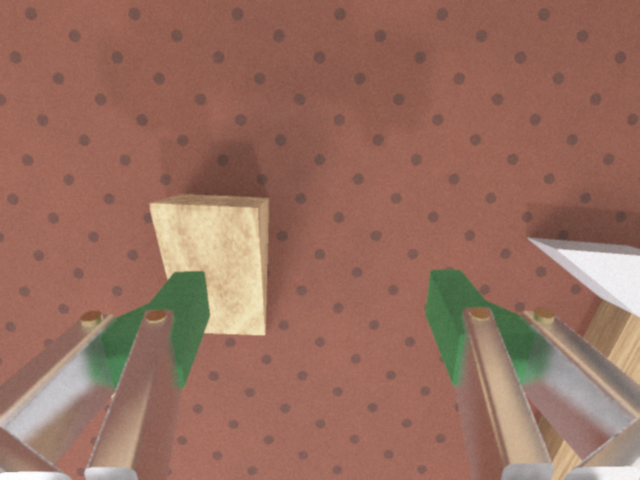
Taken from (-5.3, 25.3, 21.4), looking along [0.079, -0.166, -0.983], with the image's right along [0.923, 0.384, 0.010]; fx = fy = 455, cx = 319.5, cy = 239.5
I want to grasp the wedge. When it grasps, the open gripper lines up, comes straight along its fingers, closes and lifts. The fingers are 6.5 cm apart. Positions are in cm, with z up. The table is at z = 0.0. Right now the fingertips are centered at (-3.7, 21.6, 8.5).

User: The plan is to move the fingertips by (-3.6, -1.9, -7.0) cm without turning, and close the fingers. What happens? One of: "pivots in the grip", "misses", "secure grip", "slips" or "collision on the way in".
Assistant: secure grip
